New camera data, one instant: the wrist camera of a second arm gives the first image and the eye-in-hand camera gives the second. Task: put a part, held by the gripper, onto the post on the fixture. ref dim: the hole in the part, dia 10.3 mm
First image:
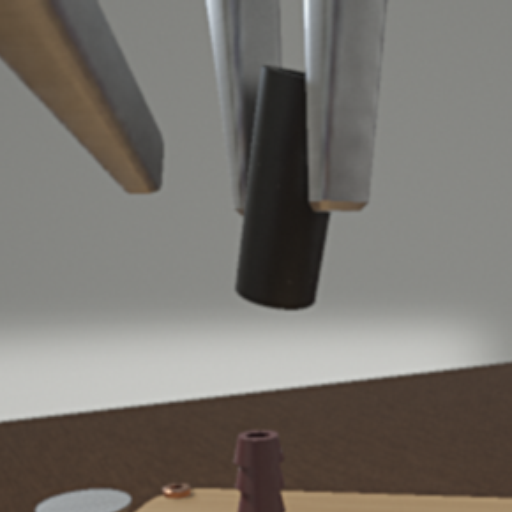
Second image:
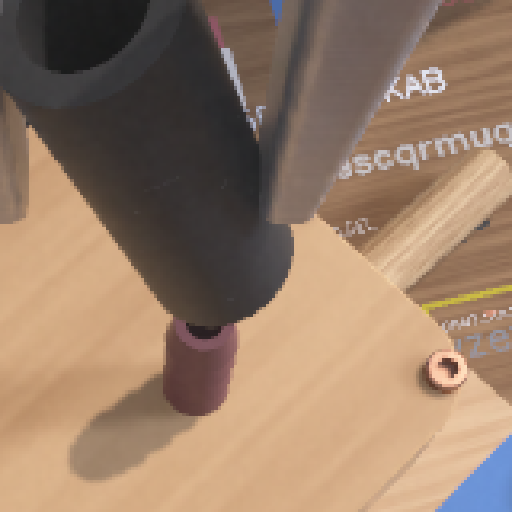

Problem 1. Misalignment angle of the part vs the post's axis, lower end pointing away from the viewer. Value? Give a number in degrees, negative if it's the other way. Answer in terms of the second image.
+3
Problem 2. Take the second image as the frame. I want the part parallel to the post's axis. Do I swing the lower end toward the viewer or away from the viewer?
Toward
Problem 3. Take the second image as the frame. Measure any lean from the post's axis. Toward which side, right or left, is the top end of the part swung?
left
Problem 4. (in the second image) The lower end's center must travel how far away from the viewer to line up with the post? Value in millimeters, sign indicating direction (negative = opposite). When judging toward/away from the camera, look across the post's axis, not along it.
+5.1
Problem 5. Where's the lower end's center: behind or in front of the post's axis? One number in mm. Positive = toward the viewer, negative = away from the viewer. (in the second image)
+5.1
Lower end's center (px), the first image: (275, 295)
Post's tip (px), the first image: (258, 435)
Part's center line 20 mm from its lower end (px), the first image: (290, 191)
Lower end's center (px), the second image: (220, 257)
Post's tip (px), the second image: (204, 322)
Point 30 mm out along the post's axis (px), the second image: (220, 197)
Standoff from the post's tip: 27.0 mm
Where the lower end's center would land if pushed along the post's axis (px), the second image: (205, 359)
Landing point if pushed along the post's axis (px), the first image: (280, 430)
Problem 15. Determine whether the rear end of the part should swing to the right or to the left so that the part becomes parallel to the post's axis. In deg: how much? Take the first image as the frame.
10 deg left
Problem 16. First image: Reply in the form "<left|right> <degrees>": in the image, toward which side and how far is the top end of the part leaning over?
right 10
